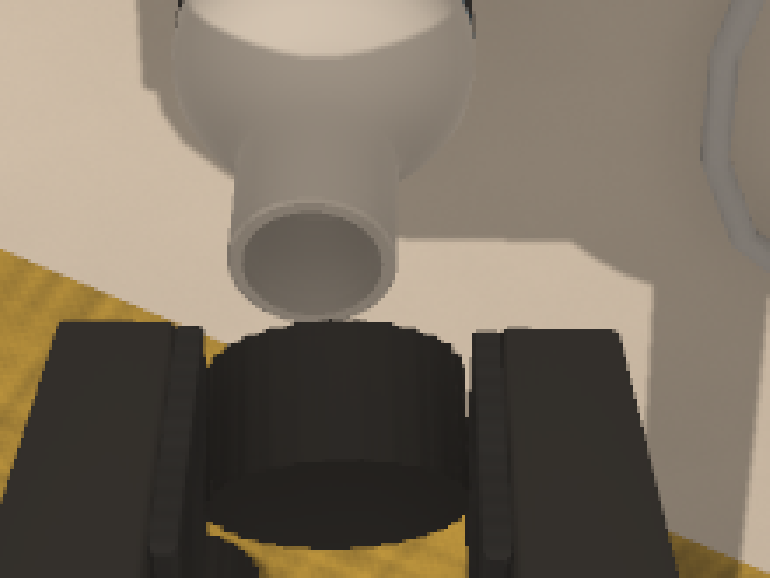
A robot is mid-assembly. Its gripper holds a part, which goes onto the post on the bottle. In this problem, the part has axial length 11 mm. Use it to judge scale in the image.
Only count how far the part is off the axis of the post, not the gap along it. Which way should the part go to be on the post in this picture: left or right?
left
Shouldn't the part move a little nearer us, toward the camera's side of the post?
No
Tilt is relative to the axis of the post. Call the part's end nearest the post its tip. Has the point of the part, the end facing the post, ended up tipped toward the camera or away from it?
Toward the camera
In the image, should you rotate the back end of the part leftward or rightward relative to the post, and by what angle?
Leftward, 4°
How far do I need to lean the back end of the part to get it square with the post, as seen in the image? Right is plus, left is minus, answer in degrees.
-4°
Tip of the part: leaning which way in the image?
Left
